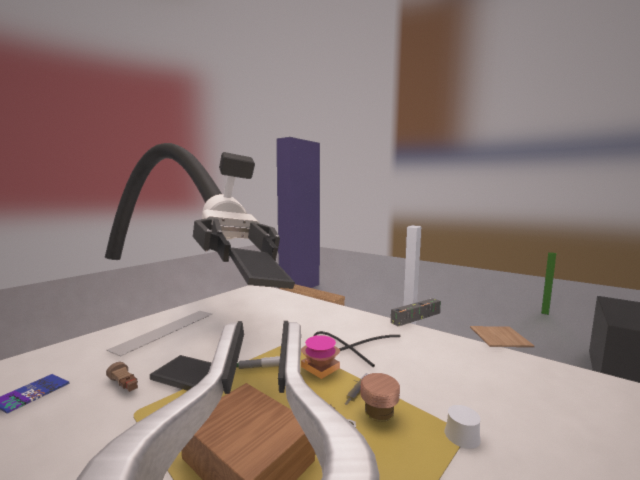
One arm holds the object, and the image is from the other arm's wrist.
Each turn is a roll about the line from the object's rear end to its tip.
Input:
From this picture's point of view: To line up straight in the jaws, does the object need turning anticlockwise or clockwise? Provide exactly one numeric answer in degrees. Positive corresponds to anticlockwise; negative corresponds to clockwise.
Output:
5.9
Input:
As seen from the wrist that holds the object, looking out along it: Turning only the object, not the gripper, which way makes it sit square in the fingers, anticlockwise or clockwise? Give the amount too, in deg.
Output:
5.9° clockwise
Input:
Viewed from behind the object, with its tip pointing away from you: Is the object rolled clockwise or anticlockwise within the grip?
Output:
anticlockwise
